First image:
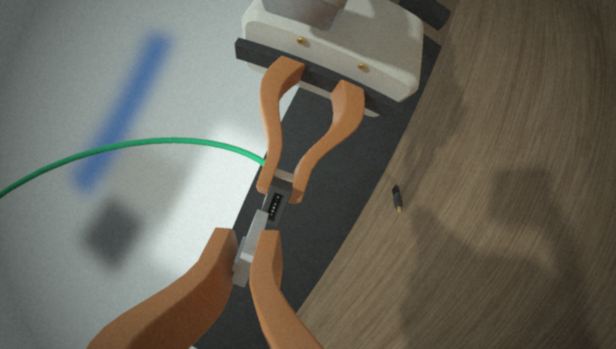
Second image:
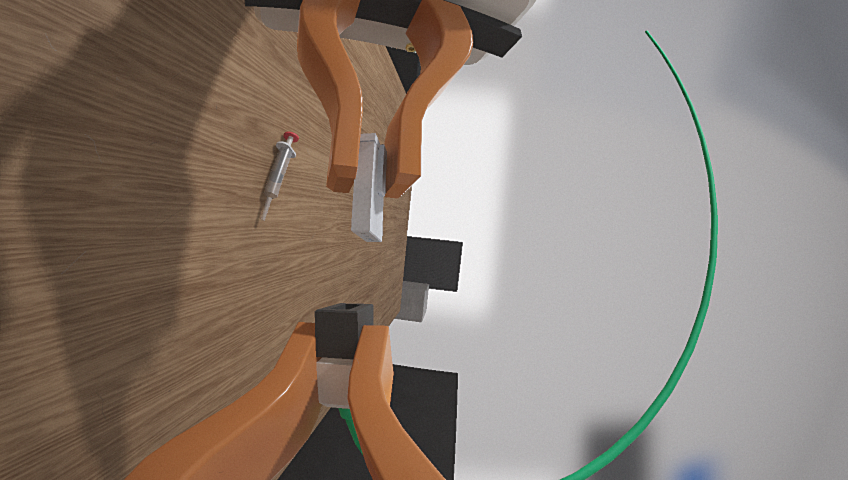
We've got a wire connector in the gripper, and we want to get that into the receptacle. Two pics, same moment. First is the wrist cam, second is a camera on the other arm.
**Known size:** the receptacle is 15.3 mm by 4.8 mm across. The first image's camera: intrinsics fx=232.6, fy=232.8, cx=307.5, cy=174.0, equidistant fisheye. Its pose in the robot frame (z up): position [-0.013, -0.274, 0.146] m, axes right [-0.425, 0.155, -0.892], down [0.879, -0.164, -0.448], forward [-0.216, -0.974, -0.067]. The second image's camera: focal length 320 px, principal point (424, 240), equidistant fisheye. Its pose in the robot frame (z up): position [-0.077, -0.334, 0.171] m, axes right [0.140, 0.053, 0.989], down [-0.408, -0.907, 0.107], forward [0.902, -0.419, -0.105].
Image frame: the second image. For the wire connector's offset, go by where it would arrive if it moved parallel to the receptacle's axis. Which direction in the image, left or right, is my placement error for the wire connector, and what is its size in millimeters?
Right, 5.1 mm
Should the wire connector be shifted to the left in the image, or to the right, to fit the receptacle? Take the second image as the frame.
It should be shifted to the left.
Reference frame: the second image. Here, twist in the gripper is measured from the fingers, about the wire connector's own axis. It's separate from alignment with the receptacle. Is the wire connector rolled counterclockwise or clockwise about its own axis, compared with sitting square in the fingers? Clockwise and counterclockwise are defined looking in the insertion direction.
clockwise
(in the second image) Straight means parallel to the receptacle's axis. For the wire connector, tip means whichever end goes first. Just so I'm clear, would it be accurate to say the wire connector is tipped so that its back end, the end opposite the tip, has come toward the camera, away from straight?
No
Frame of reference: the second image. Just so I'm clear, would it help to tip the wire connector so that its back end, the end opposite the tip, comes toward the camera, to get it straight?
Yes
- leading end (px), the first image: (257, 225)
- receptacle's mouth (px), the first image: (274, 207)
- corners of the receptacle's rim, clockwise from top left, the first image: (274, 192), (284, 195), (274, 221), (264, 218)
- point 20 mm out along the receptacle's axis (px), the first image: (269, 232)
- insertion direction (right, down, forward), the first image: [-0.02, -0.36, 0.93]
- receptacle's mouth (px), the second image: (347, 306)
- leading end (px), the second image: (367, 237)
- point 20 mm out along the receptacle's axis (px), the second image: (348, 228)
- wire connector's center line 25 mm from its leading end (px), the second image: (372, 147)
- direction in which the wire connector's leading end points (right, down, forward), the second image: [-0.01, 0.98, -0.17]
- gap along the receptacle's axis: 17.6 mm
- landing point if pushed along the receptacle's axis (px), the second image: (367, 307)
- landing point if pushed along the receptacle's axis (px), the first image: (263, 204)
